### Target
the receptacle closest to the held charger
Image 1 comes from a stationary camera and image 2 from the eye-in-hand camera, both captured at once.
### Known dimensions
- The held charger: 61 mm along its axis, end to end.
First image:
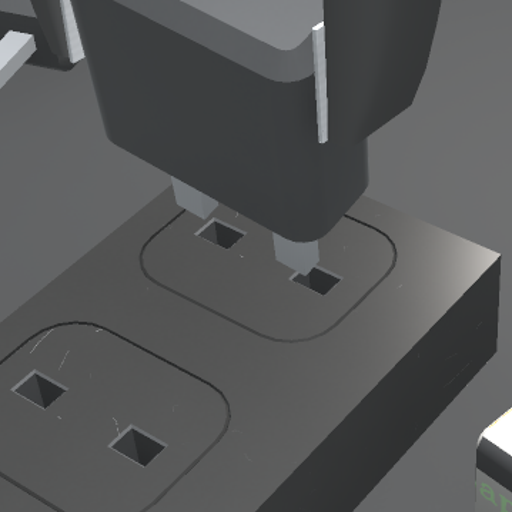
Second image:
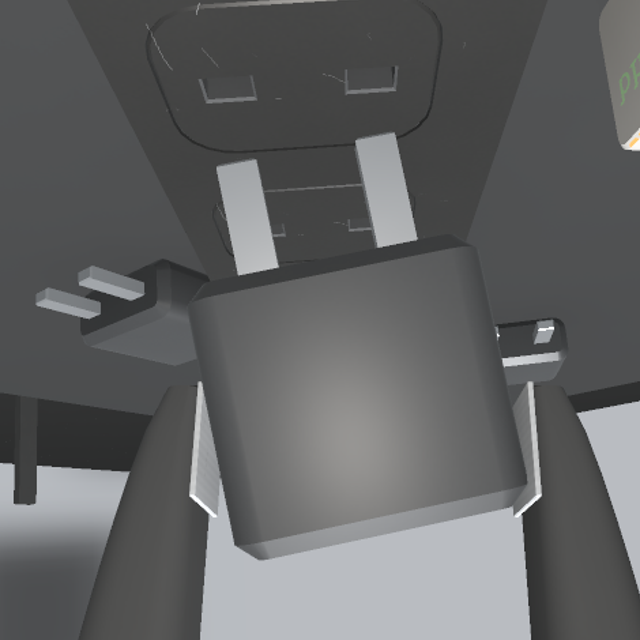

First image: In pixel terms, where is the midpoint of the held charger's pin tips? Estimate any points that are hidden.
(247, 233)
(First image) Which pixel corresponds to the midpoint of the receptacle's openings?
(267, 255)
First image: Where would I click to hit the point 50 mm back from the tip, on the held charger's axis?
(215, 25)
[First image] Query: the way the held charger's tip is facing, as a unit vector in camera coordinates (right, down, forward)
[0.04, 0.55, 0.84]
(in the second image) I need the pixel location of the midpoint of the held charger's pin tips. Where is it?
(305, 152)
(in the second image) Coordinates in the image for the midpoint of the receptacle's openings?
(300, 85)
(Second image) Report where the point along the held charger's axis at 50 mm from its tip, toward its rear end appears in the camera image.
(370, 461)
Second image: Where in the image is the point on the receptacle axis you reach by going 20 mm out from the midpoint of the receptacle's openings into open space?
(308, 203)
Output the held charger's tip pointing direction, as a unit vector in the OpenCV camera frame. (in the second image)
[-0.20, -0.98, 0.03]
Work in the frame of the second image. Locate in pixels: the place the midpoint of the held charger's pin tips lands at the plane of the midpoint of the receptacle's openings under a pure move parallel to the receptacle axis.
(302, 104)
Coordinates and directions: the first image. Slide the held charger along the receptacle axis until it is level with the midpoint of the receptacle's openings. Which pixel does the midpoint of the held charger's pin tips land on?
(251, 269)
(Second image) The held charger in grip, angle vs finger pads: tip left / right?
Left
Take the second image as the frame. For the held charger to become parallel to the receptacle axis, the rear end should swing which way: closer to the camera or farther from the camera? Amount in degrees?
Closer, 9 degrees
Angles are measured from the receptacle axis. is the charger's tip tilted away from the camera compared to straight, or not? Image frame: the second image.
no
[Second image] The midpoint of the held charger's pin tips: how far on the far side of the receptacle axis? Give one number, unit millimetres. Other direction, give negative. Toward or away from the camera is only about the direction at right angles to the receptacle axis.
5
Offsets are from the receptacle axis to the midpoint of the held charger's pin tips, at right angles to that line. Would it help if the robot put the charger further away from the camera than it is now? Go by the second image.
No
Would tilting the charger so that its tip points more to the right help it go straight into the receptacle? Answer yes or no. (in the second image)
yes
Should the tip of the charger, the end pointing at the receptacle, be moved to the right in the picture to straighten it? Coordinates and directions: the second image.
Yes
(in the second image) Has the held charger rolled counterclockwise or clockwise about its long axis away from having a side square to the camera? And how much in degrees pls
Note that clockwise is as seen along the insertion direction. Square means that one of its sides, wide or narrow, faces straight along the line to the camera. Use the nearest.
Clockwise, 2 degrees
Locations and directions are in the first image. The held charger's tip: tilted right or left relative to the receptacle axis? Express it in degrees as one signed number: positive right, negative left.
1
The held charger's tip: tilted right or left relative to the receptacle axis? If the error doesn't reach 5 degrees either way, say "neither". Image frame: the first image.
neither
